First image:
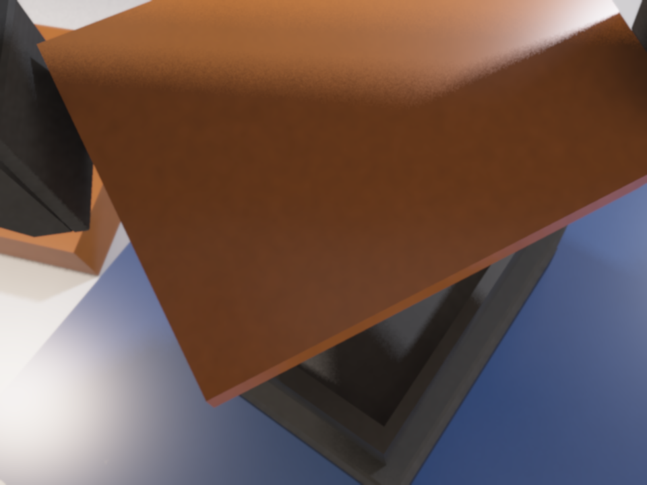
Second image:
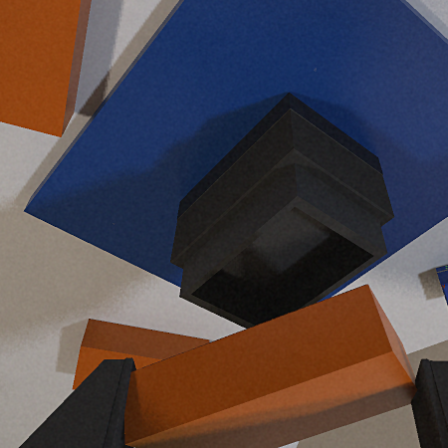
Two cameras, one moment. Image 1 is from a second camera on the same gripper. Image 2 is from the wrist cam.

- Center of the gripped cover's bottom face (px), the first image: (361, 149)
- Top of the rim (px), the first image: (387, 247)
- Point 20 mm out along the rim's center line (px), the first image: (383, 191)
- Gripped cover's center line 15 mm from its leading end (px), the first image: (381, 97)
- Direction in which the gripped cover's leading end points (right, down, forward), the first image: [-0.10, 0.26, 0.96]
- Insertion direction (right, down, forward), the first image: [0.11, 0.40, 0.91]
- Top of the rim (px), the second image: (279, 275)
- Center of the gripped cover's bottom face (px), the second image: (273, 356)
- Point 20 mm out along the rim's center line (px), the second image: (281, 333)
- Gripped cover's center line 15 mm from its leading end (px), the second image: (286, 417)
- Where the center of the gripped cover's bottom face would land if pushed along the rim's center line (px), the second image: (271, 271)
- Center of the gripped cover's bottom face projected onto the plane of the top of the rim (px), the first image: (371, 237)
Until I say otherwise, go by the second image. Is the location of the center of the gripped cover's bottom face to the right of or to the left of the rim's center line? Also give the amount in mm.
Left, 2.3 mm
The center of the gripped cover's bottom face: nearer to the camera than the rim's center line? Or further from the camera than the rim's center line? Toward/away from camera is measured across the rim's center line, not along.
Nearer
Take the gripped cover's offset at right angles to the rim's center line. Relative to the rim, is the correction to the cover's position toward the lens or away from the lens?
Away from the lens
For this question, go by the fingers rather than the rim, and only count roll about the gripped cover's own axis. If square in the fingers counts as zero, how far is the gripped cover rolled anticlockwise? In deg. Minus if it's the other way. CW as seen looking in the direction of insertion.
21.2
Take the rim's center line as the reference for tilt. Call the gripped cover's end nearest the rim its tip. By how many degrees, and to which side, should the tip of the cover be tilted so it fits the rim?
10.5° to the right
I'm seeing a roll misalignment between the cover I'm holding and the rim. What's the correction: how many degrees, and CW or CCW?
27.0° CCW
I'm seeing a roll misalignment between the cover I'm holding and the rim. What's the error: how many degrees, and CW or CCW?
27.0° CW
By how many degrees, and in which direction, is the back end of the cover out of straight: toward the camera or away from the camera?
9.9°, away from the camera
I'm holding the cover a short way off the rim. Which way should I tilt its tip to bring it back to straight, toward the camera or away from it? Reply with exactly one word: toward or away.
away
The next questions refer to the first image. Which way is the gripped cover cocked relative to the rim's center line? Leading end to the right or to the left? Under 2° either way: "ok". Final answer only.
Left
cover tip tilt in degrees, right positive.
-11.1
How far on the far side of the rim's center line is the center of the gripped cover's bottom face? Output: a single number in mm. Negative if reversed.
2.1
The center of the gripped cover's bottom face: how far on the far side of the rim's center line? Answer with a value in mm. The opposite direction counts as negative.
2.1
